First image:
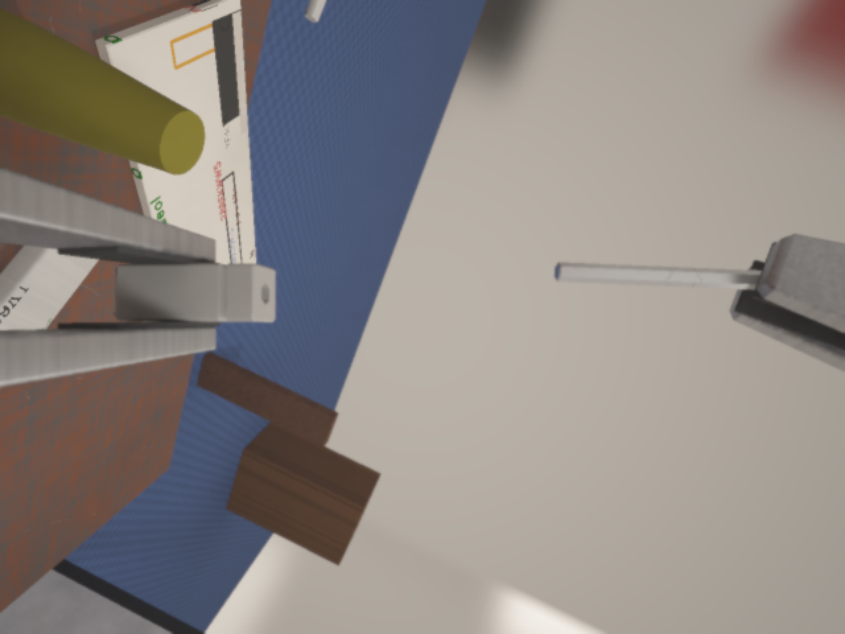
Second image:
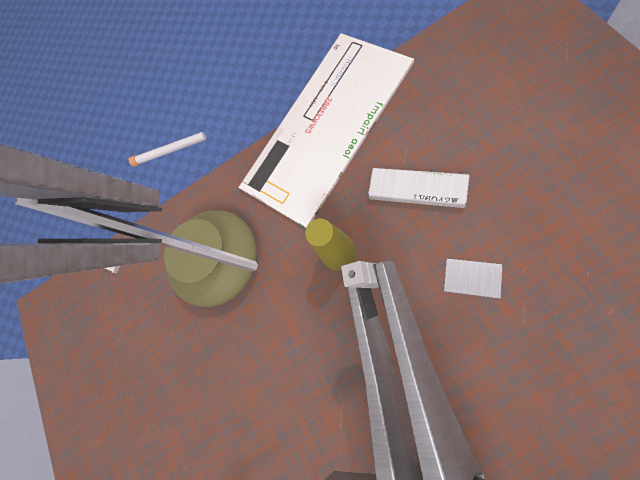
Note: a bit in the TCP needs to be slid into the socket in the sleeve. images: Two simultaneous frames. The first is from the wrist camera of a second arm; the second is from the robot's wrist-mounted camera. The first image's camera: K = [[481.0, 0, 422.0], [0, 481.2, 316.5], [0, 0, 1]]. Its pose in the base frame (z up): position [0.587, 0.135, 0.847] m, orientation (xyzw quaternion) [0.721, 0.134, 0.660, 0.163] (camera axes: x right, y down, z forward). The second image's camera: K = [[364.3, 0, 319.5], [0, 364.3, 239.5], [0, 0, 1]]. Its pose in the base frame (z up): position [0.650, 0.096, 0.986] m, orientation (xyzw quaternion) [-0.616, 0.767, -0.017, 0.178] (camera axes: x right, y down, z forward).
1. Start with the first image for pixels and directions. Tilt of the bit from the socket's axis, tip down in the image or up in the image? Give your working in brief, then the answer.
Tip at [556, 271]
30 mm back along its center line: [701, 277]
If it were straight, that would be at [714, 271]
The difference has a component of 6.3 px down in the image
At about 5.05 px/mm, that's 6.3 / 5.05 = 1.2 mm
Its tail end leans asin(1.2 / 30) = 2° that way, so its tip points up in the image
Final answer: up

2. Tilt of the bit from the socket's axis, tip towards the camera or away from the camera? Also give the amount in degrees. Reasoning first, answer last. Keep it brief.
If it were straight, the bit would be seen about 100° from end-on
It's seen about 109° from end-on
Its tail end leans 109 - 100 = 9° away from the camera, so its tip points towards the camera
Final answer: 9° towards

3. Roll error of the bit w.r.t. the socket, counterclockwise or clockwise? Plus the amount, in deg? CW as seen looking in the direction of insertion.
Unclear from this view: somewhere between 19° clockwise and 12° counterclockwise. I'd look again from closer, or from another side.

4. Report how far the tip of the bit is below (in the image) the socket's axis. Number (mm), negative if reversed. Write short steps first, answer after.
Tip at [556, 271], socket at [265, 293]
Gap along the axis ≈ 60.0 mm
Pushed straight in, it lands at [267, 273]
Its miss has a component of 20.5 px up in the image
Scale that way ≈ 4.76 px/mm
Offset = 20.5 / 4.76 = 4.3 mm
Final answer: -4.3
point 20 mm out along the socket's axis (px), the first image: [359, 293]
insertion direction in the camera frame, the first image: [-1.00, 0.00, 0.09]
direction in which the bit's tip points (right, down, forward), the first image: [-1.00, -0.03, -0.06]
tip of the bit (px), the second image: [254, 266]
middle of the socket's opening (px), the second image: [351, 274]
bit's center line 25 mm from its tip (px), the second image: [197, 249]
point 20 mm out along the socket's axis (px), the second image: [327, 271]
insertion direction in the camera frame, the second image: [0.62, 0.13, 0.78]
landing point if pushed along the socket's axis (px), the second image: [344, 274]
